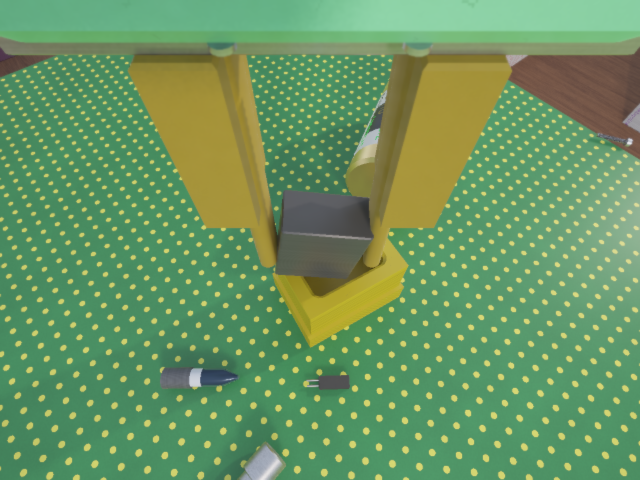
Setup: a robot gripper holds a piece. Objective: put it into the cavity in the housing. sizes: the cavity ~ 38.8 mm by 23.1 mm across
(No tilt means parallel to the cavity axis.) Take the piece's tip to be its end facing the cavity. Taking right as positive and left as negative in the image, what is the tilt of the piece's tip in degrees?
-9°
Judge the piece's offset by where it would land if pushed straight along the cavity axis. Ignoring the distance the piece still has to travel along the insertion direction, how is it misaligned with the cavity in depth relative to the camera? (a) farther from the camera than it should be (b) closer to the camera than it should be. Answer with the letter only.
b
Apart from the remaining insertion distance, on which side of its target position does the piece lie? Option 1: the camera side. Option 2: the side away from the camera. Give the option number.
1
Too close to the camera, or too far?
Too close.
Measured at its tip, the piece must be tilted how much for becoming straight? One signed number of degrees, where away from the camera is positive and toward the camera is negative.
-4°
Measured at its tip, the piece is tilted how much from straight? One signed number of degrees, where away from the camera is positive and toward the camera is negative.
+4°
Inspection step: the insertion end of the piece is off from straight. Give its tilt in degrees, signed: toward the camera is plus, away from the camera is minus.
-4°
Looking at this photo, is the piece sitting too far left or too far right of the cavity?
It's sitting too far left.
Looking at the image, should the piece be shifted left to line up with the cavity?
No
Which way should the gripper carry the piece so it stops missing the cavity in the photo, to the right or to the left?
It should carry it to the right.
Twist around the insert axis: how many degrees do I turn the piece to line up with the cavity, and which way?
30°, counterclockwise
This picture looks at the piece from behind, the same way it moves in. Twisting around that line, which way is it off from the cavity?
Clockwise.
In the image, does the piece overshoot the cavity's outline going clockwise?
Yes.
